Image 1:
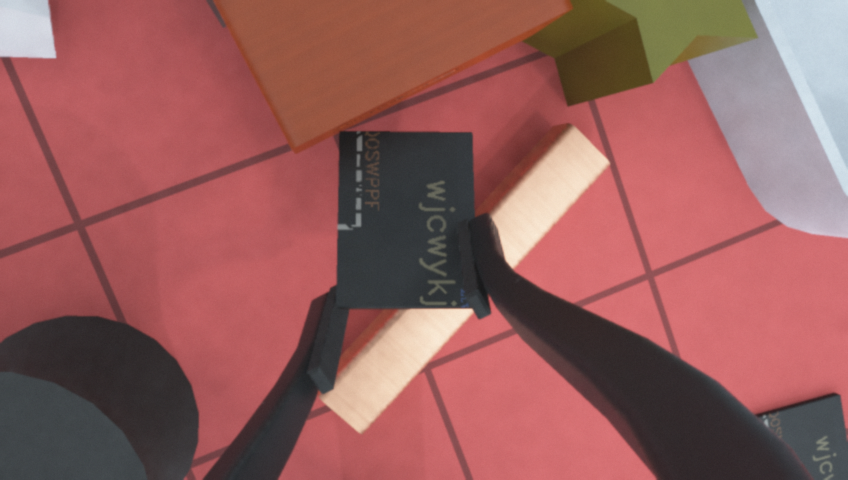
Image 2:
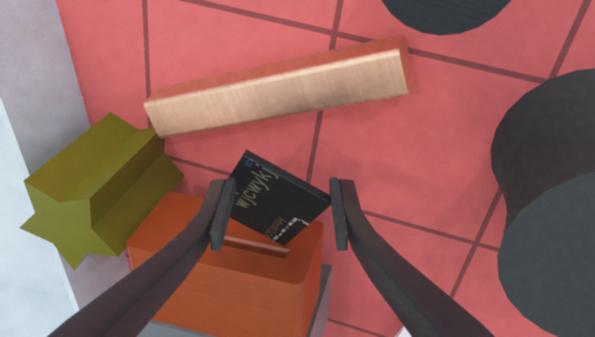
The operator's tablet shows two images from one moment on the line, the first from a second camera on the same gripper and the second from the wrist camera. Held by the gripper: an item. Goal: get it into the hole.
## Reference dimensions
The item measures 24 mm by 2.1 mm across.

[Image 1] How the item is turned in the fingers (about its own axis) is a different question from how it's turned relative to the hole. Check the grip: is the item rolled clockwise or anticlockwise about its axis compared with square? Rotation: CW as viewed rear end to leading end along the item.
clockwise
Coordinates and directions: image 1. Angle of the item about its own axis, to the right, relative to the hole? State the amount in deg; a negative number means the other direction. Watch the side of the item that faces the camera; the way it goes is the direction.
-1.0
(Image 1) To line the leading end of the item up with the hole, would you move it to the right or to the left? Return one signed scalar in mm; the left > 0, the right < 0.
-0.6
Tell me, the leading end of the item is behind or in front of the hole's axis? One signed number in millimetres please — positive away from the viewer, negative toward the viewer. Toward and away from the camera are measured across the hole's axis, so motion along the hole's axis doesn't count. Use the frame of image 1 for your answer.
2.3
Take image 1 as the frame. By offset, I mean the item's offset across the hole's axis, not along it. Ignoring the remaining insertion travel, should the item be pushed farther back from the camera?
No.
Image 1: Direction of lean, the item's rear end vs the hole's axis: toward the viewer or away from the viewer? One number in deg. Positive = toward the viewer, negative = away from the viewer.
24.5
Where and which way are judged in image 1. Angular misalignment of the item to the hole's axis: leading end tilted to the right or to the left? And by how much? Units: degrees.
right, 24.5 degrees
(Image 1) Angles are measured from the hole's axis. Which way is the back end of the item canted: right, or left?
It's canted left.
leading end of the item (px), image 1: (406, 133)
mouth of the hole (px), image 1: (393, 101)
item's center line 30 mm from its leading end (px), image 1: (406, 296)
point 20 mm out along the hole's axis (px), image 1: (443, 201)
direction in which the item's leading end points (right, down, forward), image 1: [-0.01, -0.97, 0.24]
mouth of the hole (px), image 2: (245, 245)
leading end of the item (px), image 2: (248, 224)
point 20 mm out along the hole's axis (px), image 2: (243, 189)
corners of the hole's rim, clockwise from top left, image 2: (208, 233), (287, 250), (284, 256), (204, 239)
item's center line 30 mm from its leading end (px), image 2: (286, 180)
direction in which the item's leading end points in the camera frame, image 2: [-0.38, 0.44, 0.81]
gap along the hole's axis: 6.0 mm
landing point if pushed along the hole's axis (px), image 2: (249, 239)
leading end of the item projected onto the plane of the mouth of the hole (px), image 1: (391, 103)
